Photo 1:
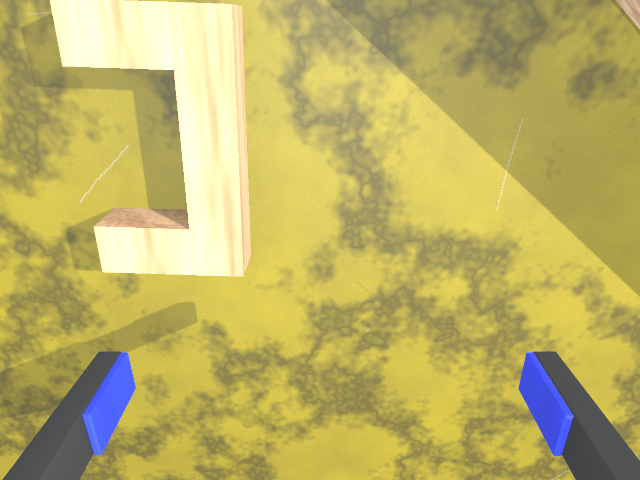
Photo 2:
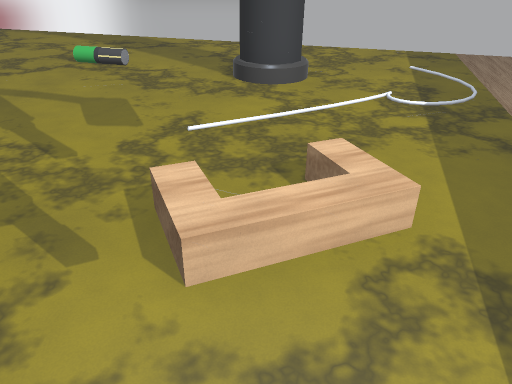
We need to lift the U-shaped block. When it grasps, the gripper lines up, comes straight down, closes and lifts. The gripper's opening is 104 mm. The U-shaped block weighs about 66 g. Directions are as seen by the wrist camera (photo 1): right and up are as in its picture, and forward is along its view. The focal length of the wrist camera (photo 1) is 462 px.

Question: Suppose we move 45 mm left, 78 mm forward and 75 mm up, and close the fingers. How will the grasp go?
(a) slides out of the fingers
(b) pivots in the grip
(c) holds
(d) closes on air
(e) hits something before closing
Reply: c

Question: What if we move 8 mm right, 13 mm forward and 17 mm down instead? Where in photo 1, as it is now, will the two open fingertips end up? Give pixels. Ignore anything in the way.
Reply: [177, 415] and [530, 416]
